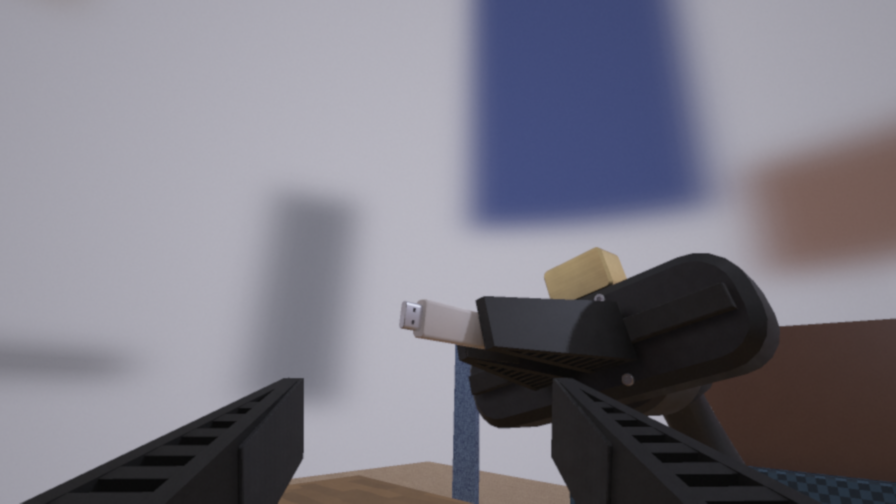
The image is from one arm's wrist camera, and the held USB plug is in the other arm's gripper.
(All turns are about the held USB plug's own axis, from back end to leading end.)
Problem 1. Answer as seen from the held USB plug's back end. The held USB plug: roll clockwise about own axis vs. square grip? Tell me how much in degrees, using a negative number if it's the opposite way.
-19

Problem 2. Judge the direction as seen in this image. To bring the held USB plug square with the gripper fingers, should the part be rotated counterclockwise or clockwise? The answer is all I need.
Counterclockwise

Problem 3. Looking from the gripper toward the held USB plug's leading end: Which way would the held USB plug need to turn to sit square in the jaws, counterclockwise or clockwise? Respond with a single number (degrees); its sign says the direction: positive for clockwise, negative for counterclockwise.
19
